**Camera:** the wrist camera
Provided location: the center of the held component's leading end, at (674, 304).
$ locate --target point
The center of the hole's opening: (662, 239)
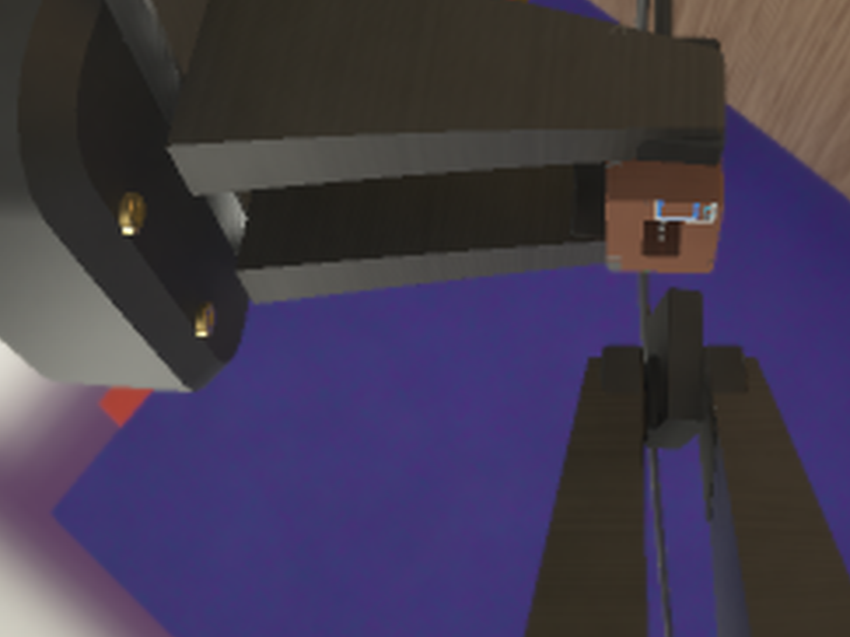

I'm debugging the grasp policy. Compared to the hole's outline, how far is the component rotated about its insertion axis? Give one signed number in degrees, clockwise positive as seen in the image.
16°
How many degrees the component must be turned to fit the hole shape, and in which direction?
16° counterclockwise
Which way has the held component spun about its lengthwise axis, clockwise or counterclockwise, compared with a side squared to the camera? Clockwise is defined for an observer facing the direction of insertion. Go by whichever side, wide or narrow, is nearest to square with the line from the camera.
clockwise
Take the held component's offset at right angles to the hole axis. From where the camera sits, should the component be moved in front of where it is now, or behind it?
in front
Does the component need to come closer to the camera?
Yes.
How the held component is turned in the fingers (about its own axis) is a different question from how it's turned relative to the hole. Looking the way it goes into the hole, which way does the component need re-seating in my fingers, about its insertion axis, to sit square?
Counterclockwise
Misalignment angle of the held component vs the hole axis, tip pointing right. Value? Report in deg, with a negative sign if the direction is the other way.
0
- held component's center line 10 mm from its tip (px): (674, 371)
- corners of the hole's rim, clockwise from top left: (643, 219), (683, 221), (679, 257), (642, 256)
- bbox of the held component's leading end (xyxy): [646, 285, 704, 322]
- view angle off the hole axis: 63°
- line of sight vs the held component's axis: 64°
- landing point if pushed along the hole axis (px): (675, 257)
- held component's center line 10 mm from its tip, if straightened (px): (674, 372)
